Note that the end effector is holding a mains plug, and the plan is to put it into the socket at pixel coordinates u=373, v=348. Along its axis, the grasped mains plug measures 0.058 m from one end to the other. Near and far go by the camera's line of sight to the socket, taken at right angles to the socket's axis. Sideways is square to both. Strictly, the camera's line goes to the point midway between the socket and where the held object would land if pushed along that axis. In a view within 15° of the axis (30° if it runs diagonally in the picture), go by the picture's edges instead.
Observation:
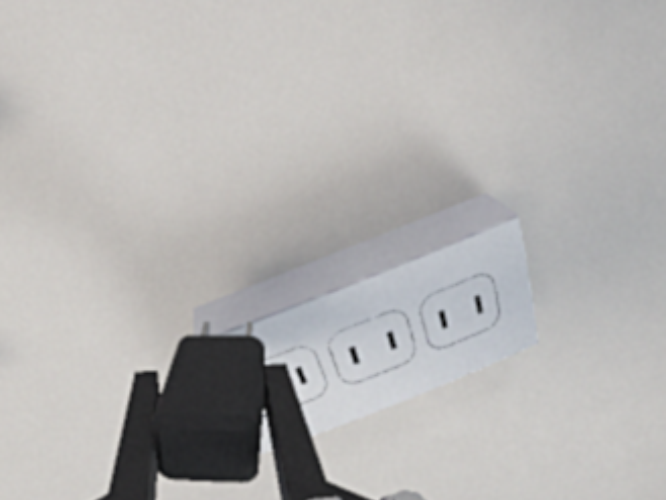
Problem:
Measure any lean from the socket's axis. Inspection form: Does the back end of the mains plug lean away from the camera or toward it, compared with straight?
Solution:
The back end leans 4° toward the camera.

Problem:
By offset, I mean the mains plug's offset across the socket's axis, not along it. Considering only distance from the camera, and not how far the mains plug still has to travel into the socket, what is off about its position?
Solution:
It is too close to the camera

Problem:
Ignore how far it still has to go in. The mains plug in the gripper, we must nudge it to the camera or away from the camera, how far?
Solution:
Away from the camera, 23 mm.

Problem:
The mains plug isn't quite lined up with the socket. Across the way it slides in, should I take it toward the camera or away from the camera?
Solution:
away

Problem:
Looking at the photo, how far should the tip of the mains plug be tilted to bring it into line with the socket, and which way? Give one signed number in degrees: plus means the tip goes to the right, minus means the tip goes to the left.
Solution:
-8°

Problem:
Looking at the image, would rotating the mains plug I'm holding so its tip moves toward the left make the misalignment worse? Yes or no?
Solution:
No

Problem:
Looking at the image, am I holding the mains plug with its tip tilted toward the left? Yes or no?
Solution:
No

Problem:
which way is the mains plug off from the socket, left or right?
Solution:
left

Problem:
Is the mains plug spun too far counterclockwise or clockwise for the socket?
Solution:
Clockwise

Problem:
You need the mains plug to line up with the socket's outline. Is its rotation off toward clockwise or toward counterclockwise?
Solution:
It's off toward clockwise.
